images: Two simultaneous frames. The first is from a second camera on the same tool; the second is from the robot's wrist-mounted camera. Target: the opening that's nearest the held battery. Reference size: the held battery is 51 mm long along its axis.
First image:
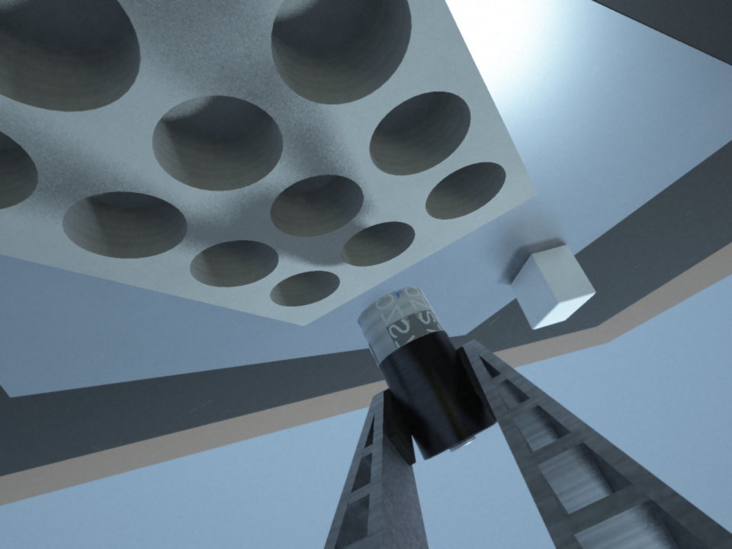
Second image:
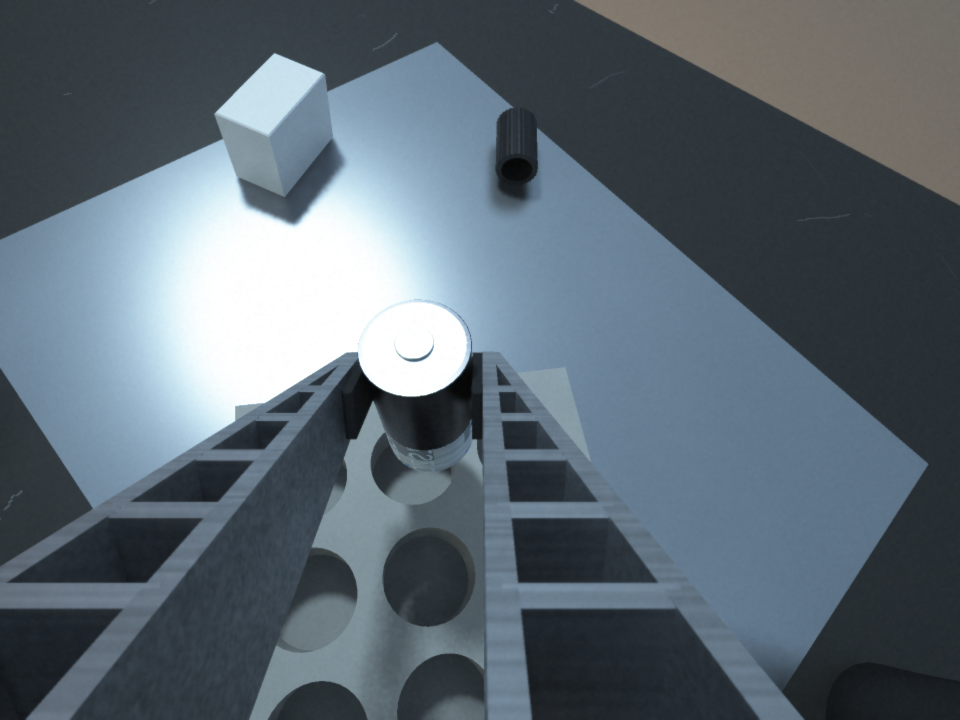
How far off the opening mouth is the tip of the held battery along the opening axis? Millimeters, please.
23.0 mm

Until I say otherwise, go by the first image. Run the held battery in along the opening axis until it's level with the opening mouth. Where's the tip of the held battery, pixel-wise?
[370, 253]

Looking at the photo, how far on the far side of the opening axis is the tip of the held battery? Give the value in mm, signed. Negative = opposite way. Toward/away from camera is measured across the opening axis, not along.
+4.1

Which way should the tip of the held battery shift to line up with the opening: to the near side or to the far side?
Near side

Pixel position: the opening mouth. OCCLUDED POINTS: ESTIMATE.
[378, 245]

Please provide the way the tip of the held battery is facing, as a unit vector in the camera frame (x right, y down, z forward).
[-0.43, -0.81, 0.41]

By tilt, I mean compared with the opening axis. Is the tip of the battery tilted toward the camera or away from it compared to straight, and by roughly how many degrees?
Toward the camera, 2.5°

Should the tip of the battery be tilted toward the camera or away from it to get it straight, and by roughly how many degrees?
Away from the camera, 2.5°

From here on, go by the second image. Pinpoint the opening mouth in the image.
[413, 461]

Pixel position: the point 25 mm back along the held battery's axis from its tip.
[424, 394]

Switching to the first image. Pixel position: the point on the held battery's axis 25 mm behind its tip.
[422, 369]

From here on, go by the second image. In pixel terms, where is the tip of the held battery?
[431, 431]

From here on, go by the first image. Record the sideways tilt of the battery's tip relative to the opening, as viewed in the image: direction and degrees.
Left, 8.4°

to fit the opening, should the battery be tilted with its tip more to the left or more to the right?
right

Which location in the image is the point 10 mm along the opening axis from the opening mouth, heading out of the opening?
[386, 268]

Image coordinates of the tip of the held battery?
[389, 306]

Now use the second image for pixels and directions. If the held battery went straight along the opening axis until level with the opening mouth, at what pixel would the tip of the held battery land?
[427, 452]

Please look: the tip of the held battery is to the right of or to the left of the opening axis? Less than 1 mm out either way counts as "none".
Right

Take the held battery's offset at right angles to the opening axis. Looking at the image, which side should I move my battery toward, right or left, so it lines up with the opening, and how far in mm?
Left, 4.2 mm

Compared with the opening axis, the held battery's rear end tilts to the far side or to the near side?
Far side

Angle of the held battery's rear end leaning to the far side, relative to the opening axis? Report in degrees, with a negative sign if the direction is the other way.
+3.5

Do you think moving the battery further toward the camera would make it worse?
No

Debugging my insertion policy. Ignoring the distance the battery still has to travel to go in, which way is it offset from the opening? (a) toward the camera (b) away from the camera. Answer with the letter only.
b
